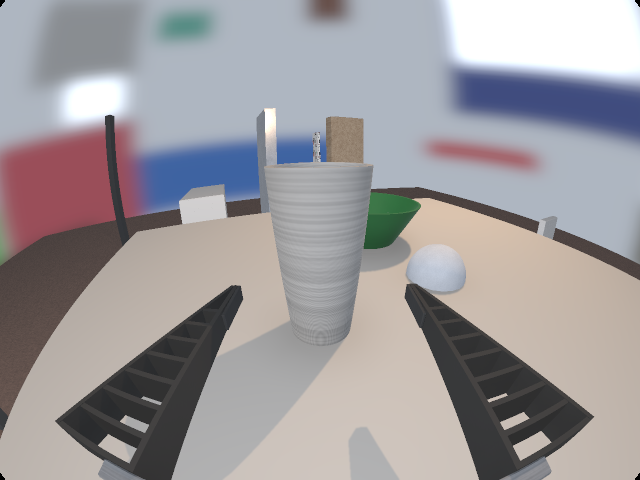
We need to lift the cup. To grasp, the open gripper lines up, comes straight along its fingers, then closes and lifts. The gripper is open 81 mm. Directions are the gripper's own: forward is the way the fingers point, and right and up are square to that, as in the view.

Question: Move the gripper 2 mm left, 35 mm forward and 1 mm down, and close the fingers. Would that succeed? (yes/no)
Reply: yes

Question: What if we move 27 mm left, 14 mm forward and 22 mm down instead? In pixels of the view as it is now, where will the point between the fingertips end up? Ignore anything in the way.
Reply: (276, 311)

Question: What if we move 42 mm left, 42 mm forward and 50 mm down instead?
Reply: (266, 318)

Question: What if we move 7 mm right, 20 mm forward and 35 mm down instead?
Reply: (335, 321)

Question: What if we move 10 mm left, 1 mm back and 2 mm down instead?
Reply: (302, 296)
